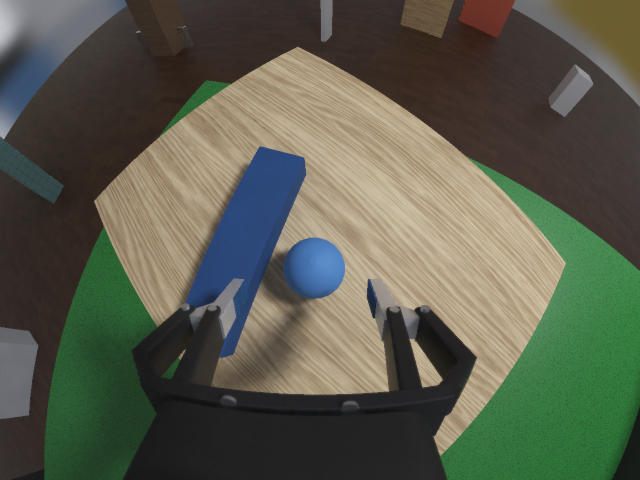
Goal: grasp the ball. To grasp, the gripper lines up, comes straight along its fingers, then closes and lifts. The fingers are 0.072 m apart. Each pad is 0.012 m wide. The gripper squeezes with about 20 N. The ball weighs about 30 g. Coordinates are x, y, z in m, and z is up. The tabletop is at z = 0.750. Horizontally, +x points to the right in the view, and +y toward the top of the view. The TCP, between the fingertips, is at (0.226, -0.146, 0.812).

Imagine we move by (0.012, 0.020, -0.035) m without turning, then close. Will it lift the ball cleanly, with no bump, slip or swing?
Yes

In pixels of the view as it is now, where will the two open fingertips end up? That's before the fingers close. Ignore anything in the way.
(276, 268) and (374, 267)

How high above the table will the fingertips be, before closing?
0.027 m

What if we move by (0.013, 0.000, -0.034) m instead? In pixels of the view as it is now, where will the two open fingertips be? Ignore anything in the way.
(278, 294) and (378, 293)

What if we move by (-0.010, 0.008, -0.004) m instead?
(233, 276) and (348, 277)
